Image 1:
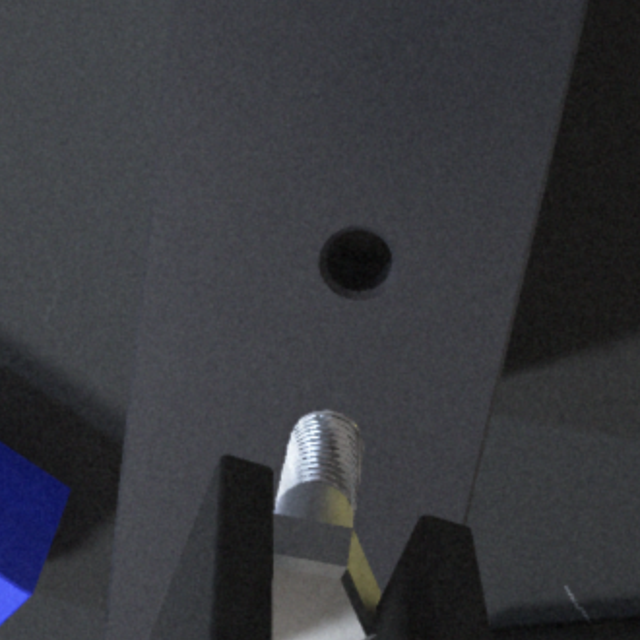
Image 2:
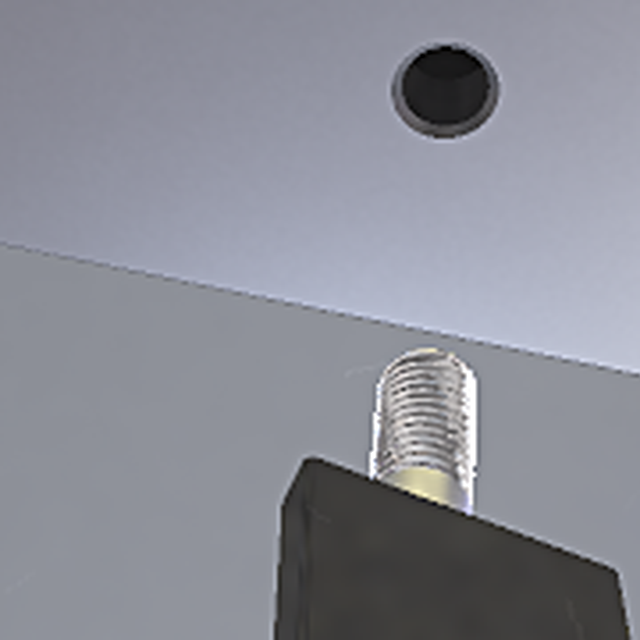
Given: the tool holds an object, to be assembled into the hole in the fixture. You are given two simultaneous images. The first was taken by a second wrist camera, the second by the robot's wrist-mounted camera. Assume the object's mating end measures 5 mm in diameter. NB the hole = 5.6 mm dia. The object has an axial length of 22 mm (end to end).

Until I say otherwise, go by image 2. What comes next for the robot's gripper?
It's lined up and straight, so push it straight in.
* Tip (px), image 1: (327, 441)
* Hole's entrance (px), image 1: (358, 263)
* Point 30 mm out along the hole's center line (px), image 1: (330, 425)
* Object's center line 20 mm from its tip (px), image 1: (297, 606)
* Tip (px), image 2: (428, 386)
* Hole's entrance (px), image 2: (445, 91)
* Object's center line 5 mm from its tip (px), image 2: (424, 445)
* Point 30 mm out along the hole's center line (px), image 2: (429, 359)
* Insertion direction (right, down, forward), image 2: [0.13, -0.59, 0.79]
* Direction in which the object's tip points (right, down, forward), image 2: [0.14, -0.59, 0.79]
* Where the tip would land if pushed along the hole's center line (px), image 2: (445, 91)
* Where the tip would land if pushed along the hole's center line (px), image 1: (358, 263)
